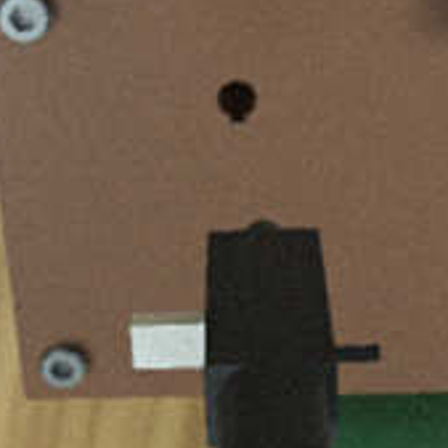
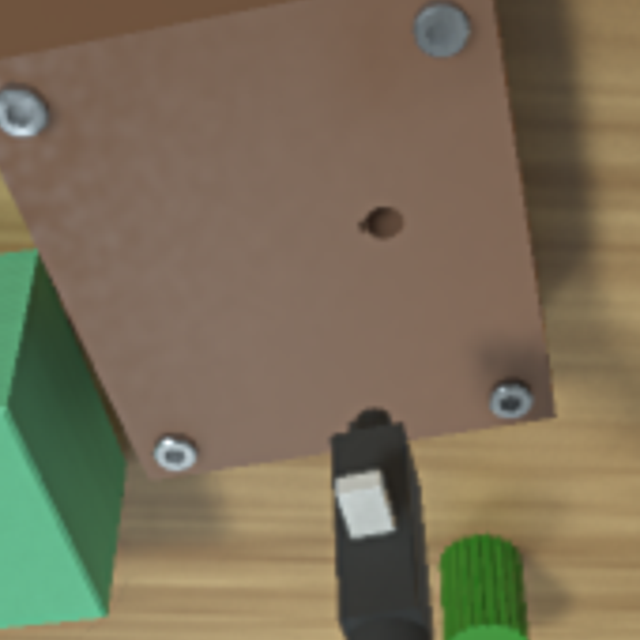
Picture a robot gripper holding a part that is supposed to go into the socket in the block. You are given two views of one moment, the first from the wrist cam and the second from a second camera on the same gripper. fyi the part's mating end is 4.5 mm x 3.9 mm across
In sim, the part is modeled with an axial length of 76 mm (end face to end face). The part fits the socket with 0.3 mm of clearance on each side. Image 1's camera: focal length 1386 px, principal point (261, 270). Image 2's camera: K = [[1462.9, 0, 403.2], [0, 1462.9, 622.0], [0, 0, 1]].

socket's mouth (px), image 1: (237, 99)
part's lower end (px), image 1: (262, 237)
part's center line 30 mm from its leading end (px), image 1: (271, 412)
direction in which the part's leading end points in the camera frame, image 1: [-0.02, -0.46, 0.89]
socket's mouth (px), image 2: (384, 223)
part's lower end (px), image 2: (373, 420)
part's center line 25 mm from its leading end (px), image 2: (386, 610)
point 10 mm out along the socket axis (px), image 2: (386, 280)
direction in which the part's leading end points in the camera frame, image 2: [-0.06, -0.80, 0.60]
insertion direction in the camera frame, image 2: [-0.02, -0.79, 0.61]
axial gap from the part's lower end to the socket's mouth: 29 mm
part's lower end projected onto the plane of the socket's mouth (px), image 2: (370, 246)
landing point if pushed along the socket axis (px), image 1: (262, 117)
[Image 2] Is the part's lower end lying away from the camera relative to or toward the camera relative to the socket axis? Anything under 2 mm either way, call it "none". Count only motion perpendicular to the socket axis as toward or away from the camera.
away
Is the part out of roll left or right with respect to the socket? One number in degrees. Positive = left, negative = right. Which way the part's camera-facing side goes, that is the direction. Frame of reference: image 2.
0
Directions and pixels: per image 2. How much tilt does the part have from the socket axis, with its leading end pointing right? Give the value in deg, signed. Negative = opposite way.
-2
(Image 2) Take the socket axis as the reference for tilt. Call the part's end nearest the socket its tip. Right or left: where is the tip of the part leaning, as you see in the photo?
left
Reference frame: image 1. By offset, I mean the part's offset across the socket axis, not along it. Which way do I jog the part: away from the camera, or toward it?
toward
